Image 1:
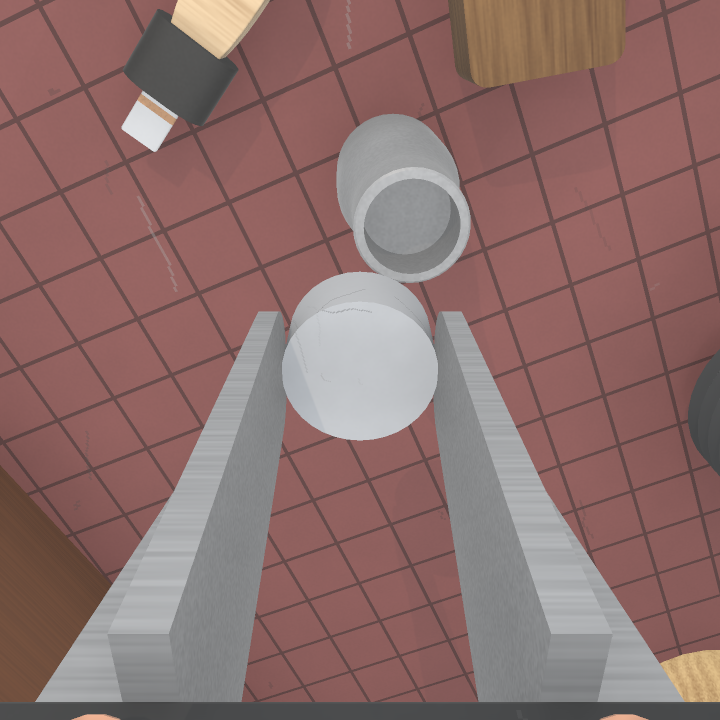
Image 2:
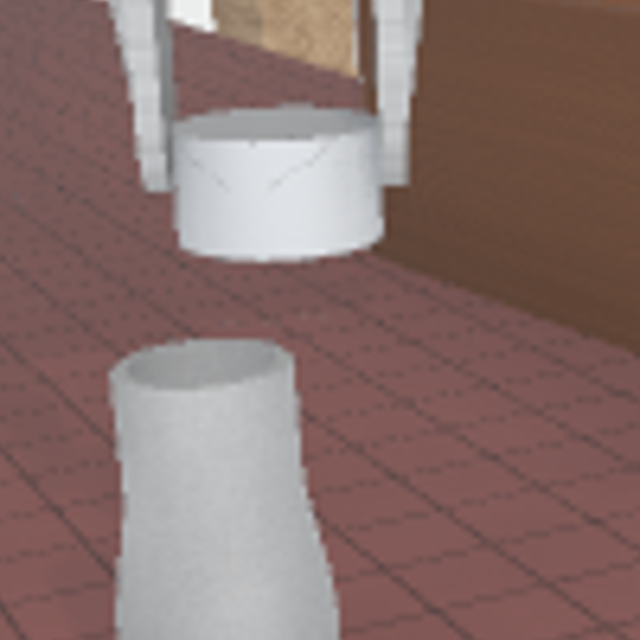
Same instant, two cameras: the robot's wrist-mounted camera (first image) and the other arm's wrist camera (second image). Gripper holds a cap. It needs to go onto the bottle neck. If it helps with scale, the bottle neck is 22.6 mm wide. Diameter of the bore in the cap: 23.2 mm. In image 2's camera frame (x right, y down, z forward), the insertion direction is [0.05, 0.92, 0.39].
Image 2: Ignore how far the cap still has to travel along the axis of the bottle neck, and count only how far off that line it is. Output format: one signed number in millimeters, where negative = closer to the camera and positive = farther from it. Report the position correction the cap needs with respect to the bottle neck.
-17
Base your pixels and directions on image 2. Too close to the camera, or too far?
Too far.
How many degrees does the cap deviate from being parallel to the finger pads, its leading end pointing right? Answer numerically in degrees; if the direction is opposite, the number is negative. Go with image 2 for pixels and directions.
0
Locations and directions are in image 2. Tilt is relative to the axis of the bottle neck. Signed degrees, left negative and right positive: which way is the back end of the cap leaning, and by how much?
+2°
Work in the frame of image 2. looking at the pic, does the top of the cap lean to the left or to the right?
right
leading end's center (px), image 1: (360, 338)
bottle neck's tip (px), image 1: (412, 227)
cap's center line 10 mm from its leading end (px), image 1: (360, 362)
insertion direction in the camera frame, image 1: [-0.03, -0.44, 0.90]
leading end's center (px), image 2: (280, 237)
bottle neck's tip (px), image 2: (201, 362)
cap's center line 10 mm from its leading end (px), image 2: (276, 160)
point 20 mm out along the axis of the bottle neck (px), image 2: (184, 202)
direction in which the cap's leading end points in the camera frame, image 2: [0.02, 0.93, 0.38]
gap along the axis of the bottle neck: 11 mm
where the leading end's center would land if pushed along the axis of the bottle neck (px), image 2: (287, 318)
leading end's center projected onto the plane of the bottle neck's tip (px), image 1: (358, 316)
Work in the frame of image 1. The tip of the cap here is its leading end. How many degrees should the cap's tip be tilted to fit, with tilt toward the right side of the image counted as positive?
-2°
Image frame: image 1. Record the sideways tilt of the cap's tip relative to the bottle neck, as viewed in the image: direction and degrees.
Right, 2°
